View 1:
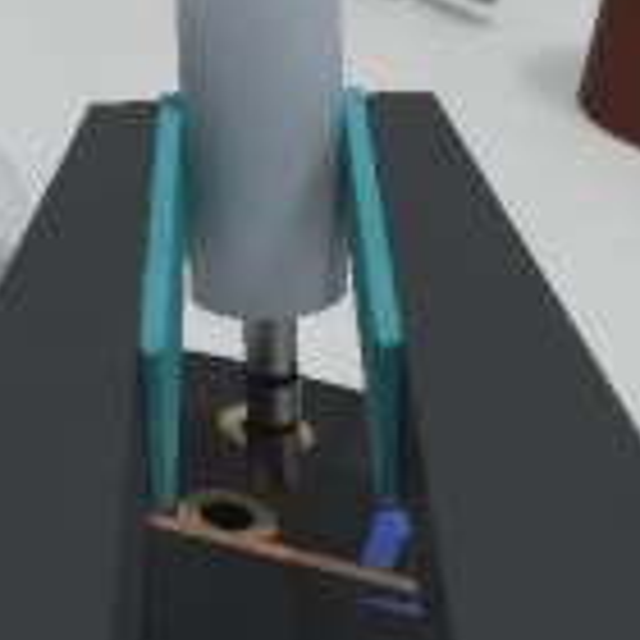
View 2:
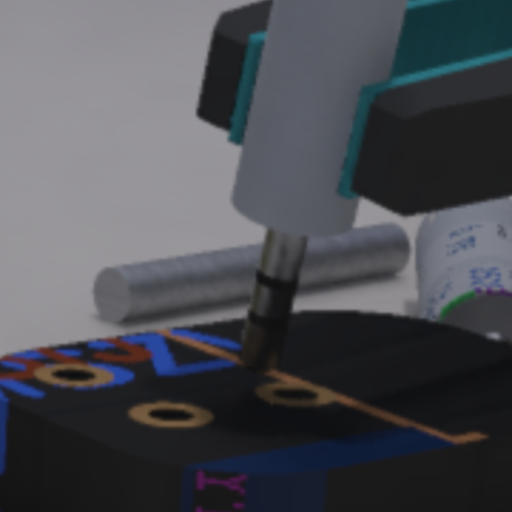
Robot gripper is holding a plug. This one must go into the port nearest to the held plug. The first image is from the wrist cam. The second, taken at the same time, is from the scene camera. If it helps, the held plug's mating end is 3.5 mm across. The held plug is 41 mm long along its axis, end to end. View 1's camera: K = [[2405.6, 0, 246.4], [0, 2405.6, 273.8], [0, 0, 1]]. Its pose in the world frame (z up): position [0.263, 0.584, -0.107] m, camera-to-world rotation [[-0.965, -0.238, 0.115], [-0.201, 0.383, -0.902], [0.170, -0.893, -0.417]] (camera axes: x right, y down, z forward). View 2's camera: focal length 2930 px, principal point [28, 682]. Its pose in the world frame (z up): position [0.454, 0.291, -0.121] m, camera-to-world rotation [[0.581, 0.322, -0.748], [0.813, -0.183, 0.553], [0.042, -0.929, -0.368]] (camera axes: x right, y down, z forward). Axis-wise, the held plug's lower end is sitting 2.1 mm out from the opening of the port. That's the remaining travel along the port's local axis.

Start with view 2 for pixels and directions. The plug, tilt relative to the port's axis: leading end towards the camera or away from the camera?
away
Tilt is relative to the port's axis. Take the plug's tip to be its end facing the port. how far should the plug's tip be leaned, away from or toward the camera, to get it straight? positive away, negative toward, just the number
-9°
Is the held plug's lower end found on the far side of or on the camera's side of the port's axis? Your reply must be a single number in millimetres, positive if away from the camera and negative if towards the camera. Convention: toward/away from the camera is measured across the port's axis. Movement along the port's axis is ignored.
0
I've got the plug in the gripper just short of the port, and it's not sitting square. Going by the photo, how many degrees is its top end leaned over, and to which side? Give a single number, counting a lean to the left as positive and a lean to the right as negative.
-8°
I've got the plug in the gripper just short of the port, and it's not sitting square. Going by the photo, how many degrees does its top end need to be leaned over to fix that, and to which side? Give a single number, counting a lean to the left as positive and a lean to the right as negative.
8°
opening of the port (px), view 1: [227, 516]
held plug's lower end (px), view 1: [275, 483]
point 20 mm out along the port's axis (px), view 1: [280, 244]
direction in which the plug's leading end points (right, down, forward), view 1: [0.04, 0.92, 0.38]
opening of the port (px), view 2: [295, 394]
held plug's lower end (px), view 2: [257, 366]
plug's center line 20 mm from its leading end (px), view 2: [308, 140]
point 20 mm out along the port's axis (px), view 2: [314, 154]
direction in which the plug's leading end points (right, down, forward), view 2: [-0.16, 0.84, 0.52]
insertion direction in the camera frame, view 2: [-0.04, 0.93, 0.37]
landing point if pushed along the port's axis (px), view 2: [255, 390]
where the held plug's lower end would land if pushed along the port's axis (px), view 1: [270, 510]
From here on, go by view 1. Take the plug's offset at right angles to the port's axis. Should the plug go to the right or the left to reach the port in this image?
The left
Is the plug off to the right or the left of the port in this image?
The right
